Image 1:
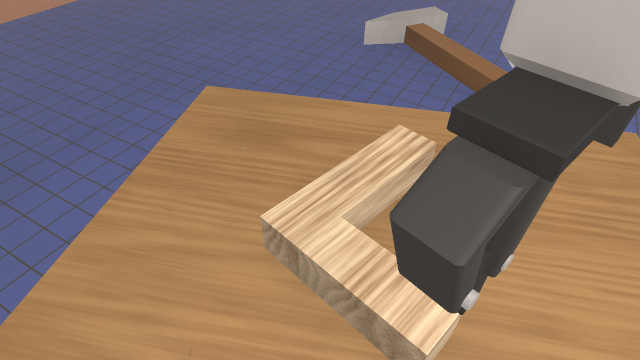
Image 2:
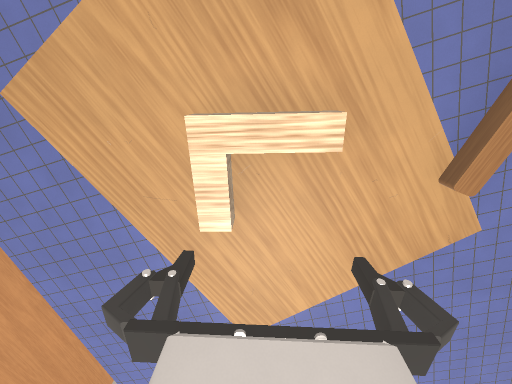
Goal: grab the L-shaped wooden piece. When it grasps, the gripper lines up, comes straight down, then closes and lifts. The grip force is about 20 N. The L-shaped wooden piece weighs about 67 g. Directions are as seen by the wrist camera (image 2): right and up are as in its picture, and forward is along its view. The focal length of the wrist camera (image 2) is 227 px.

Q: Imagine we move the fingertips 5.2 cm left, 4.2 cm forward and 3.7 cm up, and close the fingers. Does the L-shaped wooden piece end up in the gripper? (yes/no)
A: yes
